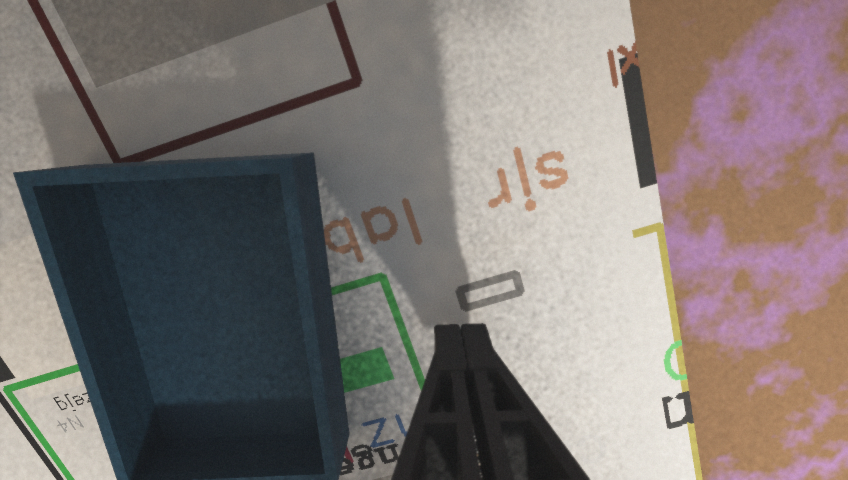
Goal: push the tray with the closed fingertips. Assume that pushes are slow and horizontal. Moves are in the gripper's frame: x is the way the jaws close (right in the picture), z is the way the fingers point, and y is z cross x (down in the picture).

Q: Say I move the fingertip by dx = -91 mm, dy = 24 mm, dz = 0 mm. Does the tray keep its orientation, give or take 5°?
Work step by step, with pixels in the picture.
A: The push goes from (460, 350) to (206, 417).
In the picture, it goes mostly left.
The center of mass is at (219, 323). Projected to the push's height, it's at (210, 332).
The push's line passes below the center of mass.
Pushing left, below the center of mass, turns it clockwise.
Answer: No

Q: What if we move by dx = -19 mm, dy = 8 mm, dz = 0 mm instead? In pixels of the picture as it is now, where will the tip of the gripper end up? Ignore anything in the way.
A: (405, 372)

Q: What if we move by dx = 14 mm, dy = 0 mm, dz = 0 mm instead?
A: (501, 349)
